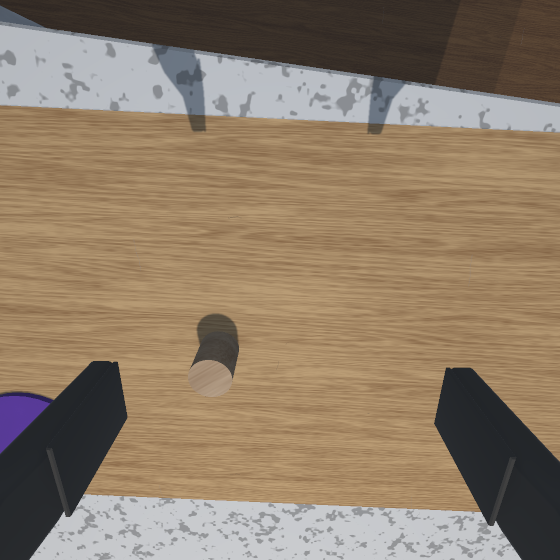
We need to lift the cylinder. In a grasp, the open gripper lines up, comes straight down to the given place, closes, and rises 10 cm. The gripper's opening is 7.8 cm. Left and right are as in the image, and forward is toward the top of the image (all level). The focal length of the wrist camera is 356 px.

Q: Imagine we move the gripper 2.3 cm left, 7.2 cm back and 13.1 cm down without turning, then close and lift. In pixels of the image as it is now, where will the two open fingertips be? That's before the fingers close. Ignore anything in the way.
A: (189, 352) and (307, 354)

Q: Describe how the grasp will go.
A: It's held firmly, and lifts cleanly.

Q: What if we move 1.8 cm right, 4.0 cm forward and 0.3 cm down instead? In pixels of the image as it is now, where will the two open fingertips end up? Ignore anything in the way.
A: (181, 231) and (547, 236)

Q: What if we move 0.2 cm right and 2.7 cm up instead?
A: (67, 490) and (513, 499)
